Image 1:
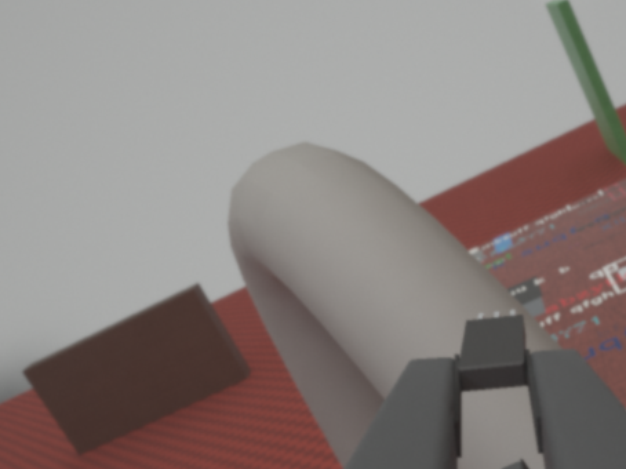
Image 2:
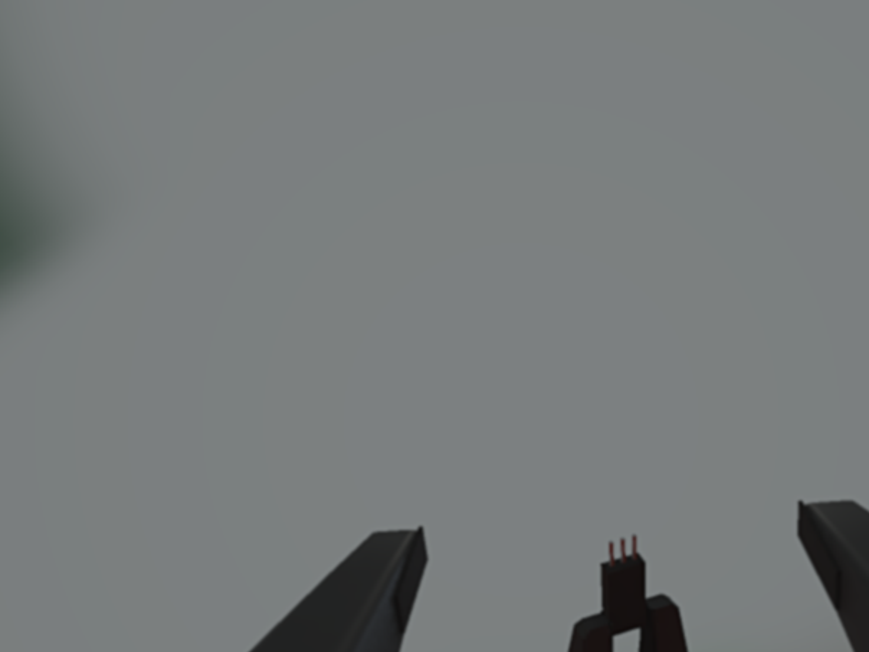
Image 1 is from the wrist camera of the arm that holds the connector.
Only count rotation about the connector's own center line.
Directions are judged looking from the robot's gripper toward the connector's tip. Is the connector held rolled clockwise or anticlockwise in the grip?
Anticlockwise
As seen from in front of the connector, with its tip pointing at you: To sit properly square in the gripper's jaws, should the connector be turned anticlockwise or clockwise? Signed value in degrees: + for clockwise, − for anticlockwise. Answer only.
-4
